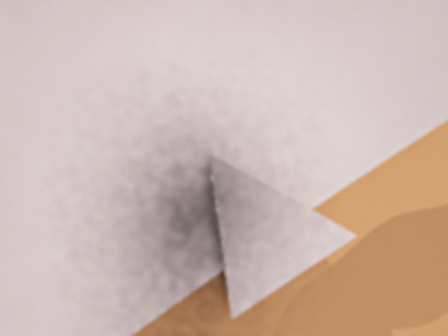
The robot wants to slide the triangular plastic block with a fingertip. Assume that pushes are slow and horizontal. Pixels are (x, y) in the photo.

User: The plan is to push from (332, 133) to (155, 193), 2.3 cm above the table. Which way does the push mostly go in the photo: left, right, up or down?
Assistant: left

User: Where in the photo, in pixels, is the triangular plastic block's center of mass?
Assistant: (262, 231)

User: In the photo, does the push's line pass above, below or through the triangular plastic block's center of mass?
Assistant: Above it

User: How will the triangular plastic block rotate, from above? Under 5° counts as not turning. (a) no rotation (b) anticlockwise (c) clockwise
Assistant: b
